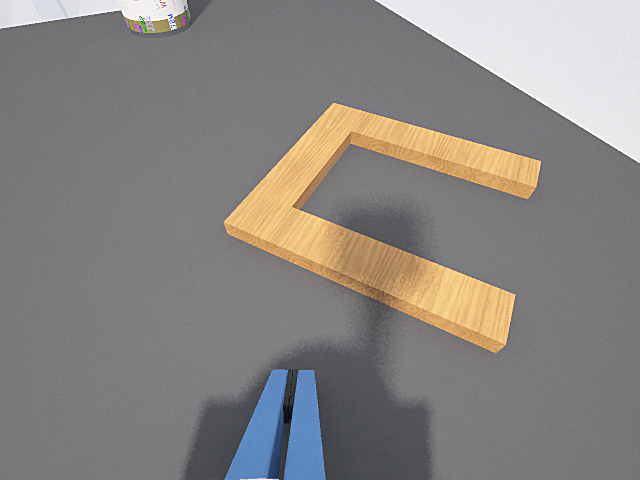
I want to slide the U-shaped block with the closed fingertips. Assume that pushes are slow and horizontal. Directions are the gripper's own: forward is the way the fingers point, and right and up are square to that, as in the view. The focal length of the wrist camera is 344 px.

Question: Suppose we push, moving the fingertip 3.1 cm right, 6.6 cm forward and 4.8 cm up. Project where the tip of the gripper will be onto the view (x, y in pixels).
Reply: (356, 226)

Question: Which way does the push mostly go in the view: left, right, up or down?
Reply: up

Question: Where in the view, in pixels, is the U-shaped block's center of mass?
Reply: (373, 188)

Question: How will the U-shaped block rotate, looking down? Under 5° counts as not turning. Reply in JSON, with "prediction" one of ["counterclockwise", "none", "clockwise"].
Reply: {"prediction": "none"}
